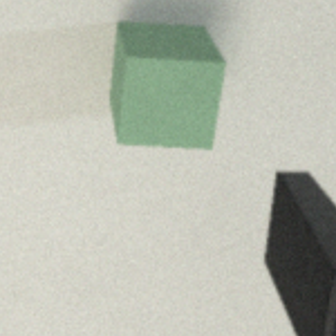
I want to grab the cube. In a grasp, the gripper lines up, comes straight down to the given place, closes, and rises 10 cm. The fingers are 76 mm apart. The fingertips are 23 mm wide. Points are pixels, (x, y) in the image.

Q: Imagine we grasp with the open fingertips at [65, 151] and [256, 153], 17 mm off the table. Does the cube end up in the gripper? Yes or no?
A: No
